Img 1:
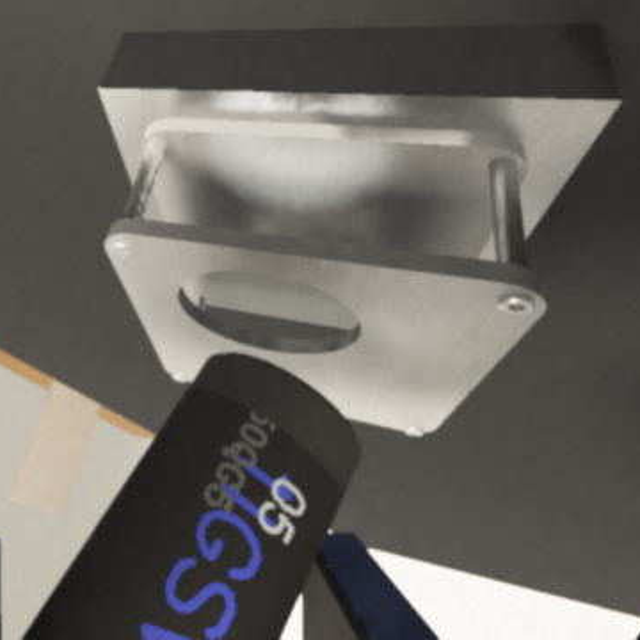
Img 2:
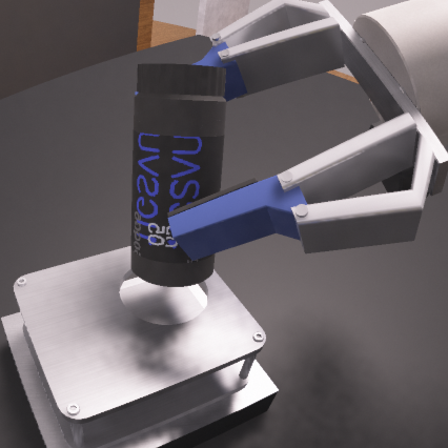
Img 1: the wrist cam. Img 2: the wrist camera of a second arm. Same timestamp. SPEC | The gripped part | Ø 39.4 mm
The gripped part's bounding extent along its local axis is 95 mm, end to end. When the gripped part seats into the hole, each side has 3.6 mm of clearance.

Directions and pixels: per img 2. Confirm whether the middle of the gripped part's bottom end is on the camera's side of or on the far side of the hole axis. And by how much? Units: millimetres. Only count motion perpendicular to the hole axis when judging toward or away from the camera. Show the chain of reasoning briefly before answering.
Img 2: leading end at (172, 270), hole at (164, 290)
Img 1: leading end at (280, 402), hole at (264, 316)
Let g be the gap along the axis, d the offset away from img 2's camera, and s the offset to the right in img 2
s ≈ 2.7 mm
In img 2 it looks 9.6 mm out along the axis: 0.7 g + 0.72 d - 0.01 s = 9.6
In img 1 it looks 19.1 mm out along the axis: 0.91 g - 0.19 d - 0.36 s = 19.1
Solving: g = 20.7 mm, d = -6.7 mm
Answer: camera's side, 6.7 mm

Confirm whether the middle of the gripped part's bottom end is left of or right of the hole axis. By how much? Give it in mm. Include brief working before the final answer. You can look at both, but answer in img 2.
Leading end at (172, 270), hole at (164, 290)
Gap along the axis ≈ 20.6 mm
Pushed straight in, it lands at (168, 300)
Its miss has a component of 5.2 px right
Scale that way ≈ 1.94 px/mm
Offset = 5.2 / 1.94 = 2.7 mm
Answer: right, 2.7 mm

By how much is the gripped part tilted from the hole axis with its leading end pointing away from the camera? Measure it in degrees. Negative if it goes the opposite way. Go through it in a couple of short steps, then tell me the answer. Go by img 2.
If it were straight, the gripped part would be seen about 47° from end-on
It's seen about 66° from end-on
Its back end leans 66 - 47 = 19° away from the camera, so its leading end points towards the camera
Answer: -19
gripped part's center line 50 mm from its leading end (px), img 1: (163, 612)
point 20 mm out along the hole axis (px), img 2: (167, 261)
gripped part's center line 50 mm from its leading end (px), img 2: (177, 167)
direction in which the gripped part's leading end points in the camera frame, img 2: [-0.04, 0.92, 0.40]
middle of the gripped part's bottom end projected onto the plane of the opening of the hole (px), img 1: (291, 323)
